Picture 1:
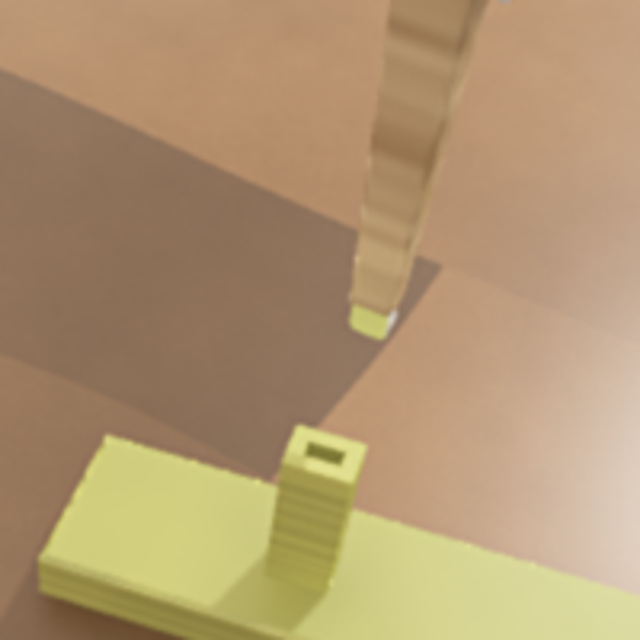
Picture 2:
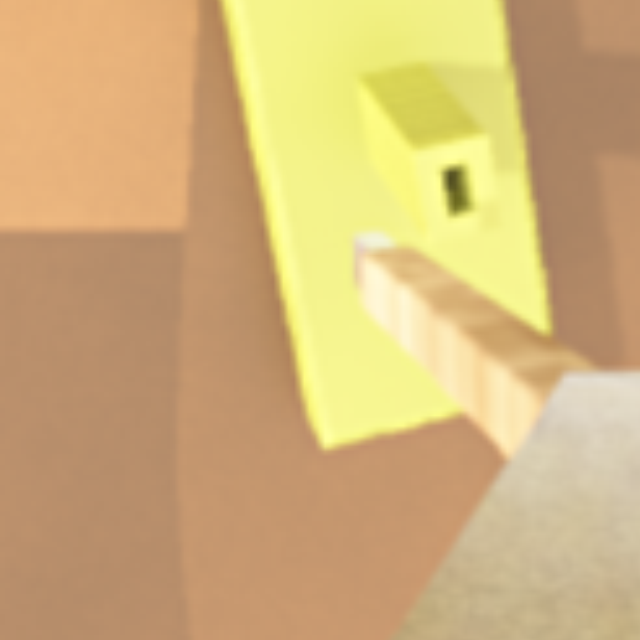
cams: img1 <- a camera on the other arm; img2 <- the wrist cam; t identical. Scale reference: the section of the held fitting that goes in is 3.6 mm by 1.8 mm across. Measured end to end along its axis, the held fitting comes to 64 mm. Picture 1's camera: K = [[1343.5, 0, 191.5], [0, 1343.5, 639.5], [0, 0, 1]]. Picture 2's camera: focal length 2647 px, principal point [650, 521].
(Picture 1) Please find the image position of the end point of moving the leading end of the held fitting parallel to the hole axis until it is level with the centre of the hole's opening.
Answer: [355, 395]
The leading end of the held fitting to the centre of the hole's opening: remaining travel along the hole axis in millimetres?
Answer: 8.5 mm
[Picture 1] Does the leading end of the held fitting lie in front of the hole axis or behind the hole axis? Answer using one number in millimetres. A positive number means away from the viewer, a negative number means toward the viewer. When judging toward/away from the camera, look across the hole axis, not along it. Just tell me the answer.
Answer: 8.5
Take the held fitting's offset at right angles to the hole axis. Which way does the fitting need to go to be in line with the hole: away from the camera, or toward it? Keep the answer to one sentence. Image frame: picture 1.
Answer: It needs to go toward the camera.
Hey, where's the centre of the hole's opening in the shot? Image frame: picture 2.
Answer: [458, 190]
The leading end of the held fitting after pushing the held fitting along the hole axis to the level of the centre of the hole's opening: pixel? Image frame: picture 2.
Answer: [334, 210]
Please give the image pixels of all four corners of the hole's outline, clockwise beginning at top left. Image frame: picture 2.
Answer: [439, 168], [468, 161], [476, 211], [448, 218]
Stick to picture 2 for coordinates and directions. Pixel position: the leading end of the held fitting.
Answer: [363, 255]
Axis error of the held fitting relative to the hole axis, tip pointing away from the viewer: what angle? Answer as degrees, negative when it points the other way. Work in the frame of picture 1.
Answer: 8
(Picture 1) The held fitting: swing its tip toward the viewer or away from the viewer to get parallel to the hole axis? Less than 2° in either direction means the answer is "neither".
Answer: Toward
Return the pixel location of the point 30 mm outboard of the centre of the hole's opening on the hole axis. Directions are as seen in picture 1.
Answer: [379, 180]
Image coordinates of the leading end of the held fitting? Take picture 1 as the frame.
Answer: [370, 329]
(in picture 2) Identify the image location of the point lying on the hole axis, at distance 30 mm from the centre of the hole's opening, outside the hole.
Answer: [591, 361]
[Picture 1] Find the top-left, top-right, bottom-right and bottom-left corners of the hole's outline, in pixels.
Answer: [308, 440], [346, 451], [340, 466], [302, 455]
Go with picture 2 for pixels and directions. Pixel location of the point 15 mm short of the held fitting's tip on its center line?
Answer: [454, 331]
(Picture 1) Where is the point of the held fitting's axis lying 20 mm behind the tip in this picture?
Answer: [405, 162]
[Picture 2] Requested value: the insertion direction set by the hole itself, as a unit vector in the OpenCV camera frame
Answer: [-0.32, -0.45, 0.84]
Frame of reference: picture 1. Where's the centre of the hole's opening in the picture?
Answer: [324, 453]
